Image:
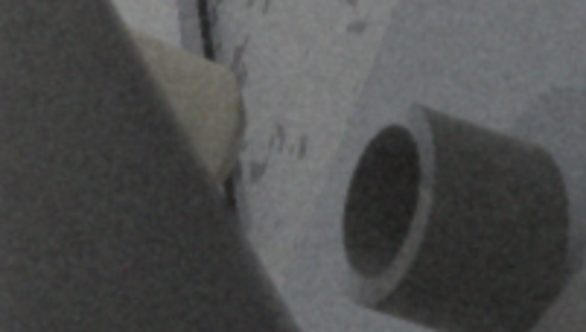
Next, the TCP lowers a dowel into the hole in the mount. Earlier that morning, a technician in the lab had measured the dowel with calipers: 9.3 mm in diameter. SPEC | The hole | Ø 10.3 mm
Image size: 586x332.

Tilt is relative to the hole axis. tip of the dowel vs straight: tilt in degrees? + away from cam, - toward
+2°

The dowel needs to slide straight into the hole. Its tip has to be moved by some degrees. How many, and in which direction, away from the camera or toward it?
2 degrees, toward the camera.

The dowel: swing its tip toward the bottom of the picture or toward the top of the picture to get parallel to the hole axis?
Up

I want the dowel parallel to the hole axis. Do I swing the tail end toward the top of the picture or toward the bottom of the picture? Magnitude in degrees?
Down, 4 degrees
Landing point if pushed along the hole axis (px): (386, 201)
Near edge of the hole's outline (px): (415, 212)

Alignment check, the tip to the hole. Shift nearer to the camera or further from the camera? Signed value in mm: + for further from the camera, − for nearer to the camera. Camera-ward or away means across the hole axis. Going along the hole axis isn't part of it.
+1.0

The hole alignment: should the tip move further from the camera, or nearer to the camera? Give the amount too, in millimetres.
Further, 1.0 mm
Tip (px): (221, 144)
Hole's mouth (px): (380, 200)
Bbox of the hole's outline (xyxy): [342, 124, 420, 278]
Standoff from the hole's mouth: 11.8 mm
